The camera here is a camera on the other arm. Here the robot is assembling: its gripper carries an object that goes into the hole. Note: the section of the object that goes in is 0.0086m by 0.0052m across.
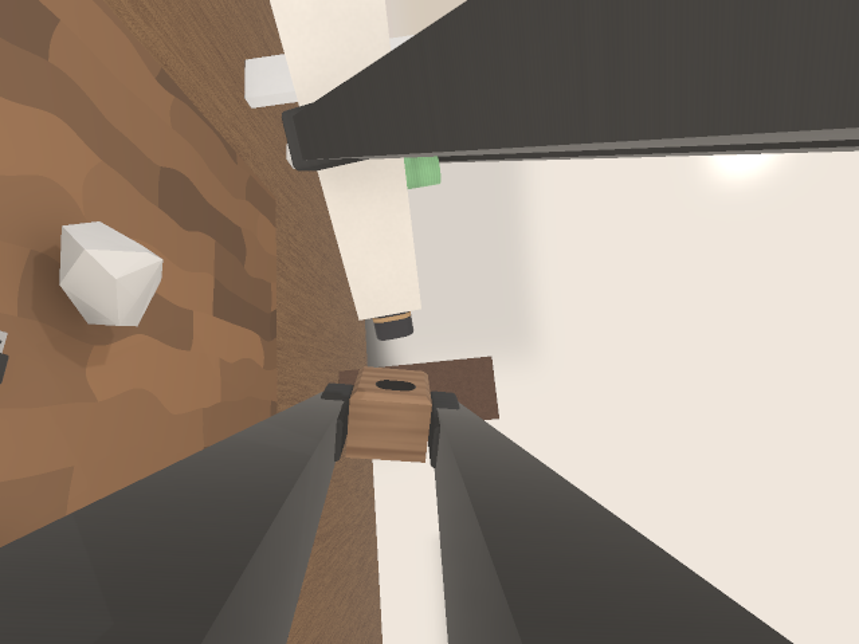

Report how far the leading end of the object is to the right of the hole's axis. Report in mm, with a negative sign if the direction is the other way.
-1

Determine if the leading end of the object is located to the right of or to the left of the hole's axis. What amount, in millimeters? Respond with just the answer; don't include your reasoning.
Left, 1 mm

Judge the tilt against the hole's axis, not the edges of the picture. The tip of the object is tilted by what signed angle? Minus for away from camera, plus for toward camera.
-3°

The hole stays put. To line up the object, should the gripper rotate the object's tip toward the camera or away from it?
Rotate the tip 3° toward the camera.

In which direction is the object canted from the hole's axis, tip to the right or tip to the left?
Right

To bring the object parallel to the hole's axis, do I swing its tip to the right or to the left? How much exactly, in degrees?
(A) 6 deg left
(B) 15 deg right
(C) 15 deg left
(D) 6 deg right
C

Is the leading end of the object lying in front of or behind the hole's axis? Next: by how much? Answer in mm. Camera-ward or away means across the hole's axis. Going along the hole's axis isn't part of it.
In front, 3 mm

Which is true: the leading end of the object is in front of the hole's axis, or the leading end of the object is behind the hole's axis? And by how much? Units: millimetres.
In front, 3 mm

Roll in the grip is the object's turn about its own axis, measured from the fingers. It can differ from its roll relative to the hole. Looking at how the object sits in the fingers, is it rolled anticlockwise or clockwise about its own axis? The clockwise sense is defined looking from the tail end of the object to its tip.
Anticlockwise

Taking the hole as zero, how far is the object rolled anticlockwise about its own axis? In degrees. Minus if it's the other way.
+3

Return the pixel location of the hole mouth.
(395, 385)

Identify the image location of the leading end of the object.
(395, 335)

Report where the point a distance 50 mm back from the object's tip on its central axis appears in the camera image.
(348, 92)

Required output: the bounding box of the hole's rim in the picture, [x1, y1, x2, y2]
[375, 379, 415, 391]

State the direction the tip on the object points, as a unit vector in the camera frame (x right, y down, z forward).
[0.16, 0.95, 0.28]

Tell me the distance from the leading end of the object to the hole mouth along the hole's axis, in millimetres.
13 mm

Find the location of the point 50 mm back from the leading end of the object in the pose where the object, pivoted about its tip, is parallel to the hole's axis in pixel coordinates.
(417, 95)

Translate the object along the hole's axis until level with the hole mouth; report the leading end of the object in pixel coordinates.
(390, 390)

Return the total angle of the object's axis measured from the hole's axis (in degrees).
16 deg
